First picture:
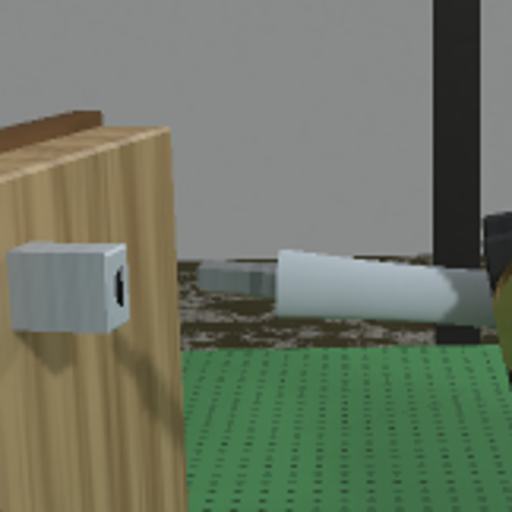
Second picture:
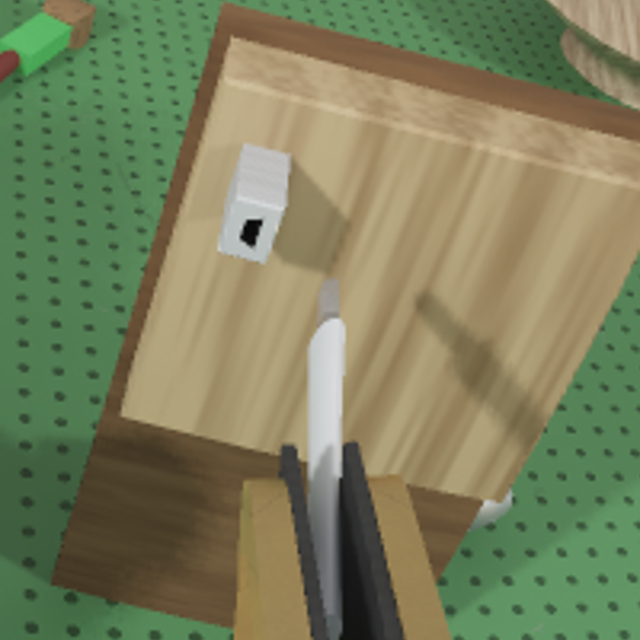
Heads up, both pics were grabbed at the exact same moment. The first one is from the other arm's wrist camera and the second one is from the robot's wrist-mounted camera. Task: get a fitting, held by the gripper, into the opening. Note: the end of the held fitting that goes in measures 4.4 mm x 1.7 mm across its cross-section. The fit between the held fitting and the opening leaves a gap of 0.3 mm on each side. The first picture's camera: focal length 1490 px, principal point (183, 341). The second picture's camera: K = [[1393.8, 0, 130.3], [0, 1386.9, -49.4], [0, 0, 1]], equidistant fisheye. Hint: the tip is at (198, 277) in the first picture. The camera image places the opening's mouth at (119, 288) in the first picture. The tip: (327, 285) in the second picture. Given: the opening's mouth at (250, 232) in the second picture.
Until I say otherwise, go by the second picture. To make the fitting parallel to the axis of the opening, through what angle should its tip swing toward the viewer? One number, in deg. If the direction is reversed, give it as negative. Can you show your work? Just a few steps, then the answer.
If it were straight, the fitting would be seen about 38° from end-on
It's seen about 43° from end-on
Its back end leans 43 - 38 = 5° away from the viewer, so its tip points toward the viewer
=> -5
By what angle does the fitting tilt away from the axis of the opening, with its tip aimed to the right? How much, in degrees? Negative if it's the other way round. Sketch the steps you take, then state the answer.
Tip at (327, 285)
30 mm back along its center line: (324, 459)
If it were straight, that would be at (317, 447)
The difference has a component of 8.8 px to the right
At about 8.8 px/mm, that's 8.8 / 8.8 = 1.0 mm
Its back end leans asin(1.0 / 30) = 2° that way, so its tip points to the left
=> -2
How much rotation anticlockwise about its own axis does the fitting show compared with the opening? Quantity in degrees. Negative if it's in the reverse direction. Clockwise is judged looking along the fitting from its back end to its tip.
-1
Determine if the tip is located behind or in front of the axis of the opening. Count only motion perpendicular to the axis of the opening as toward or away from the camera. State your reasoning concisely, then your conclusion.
The second picture: tip at (327, 285), opening at (250, 232)
The first picture: tip at (198, 277), opening at (119, 288)
Let g be the gap along the axis, d the offset away from the second picture's camera, and s the offset to the right in the second picture
s ≈ 10.7 mm
In the second picture it looks 5.7 mm out along the axis: 0.6 g + 0.8 d - 0.04 s = 5.7
In the first picture it looks 10.0 mm out along the axis: 0.93 g + 0.15 d + 0.34 s = 10.0
Solving: g = 6.4 mm, d = 2.9 mm
=> Behind
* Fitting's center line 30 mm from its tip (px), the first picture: (434, 295)
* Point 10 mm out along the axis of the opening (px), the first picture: (196, 290)
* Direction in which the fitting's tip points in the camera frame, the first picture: [-0.96, -0.08, 0.27]
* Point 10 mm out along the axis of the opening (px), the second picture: (244, 278)
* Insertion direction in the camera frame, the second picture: [0.15, -0.42, 0.90]
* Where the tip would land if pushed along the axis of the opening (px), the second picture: (329, 255)
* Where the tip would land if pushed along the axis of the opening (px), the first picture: (151, 276)
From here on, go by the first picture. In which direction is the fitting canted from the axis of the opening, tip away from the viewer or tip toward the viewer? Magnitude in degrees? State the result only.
Toward, 3°
